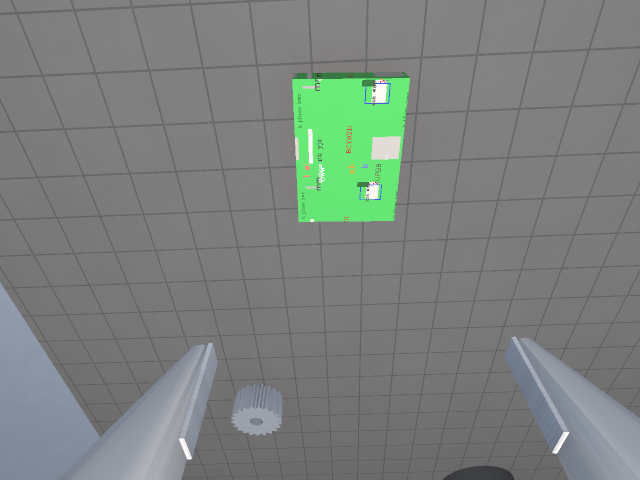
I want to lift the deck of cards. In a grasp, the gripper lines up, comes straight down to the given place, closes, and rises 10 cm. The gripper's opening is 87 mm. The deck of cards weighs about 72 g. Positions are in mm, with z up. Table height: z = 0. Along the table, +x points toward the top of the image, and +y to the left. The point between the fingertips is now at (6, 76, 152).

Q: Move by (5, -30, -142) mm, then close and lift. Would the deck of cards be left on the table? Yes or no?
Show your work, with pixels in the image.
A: Open fingertips: (317, 159) and (462, 155)
Their height above the table: 10 mm
Way in: a finger hits the deck of cards at (316, 170).
Answer: Yes

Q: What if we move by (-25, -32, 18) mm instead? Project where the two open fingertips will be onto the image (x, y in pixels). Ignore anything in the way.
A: (322, 455) and (618, 450)

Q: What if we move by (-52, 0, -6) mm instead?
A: (239, 431) and (464, 427)

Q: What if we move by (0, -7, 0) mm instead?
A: (237, 352) and (529, 346)

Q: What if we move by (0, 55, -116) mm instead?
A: (162, 185) and (319, 181)
